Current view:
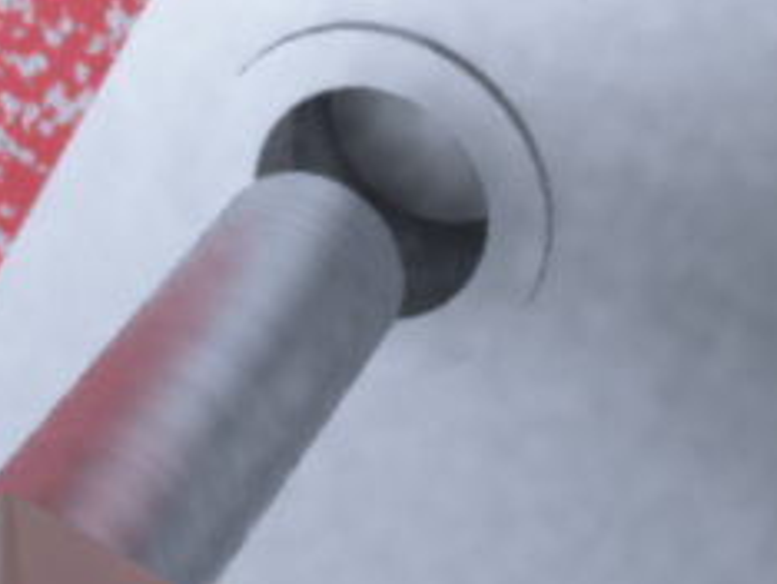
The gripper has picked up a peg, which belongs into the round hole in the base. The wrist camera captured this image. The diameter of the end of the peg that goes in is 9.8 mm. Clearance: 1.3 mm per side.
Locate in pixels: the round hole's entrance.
[369, 204]
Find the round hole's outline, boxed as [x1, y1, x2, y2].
[254, 86, 488, 320]
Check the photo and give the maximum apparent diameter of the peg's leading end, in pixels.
206
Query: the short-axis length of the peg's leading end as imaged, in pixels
174
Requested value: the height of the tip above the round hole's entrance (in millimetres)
7.0
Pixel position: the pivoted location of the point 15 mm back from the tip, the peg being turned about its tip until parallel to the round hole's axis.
[198, 410]
